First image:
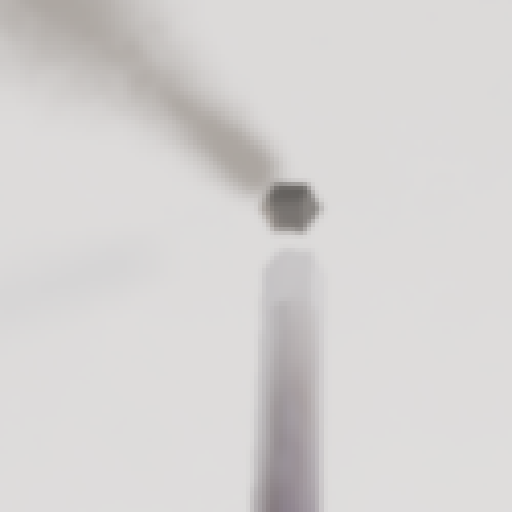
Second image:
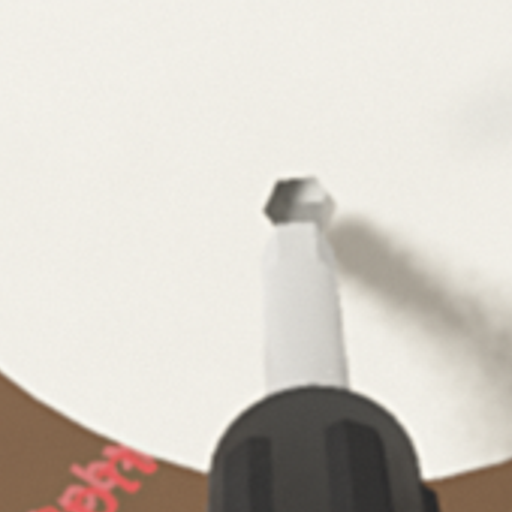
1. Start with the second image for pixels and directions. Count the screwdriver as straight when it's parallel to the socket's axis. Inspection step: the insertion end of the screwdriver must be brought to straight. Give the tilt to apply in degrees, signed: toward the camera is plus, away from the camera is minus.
6°

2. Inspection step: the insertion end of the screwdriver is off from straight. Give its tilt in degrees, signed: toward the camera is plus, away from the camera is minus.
-6°

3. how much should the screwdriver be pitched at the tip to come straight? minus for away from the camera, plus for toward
+6°

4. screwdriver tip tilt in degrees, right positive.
-2

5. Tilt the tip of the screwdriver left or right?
Right

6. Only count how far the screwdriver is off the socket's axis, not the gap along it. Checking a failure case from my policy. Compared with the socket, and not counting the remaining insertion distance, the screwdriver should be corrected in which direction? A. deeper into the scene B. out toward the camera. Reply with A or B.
A

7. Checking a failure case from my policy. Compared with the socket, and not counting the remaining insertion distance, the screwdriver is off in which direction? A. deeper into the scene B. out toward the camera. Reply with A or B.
B

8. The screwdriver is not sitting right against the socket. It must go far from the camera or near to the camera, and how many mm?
Far from the camera, by 1 mm.
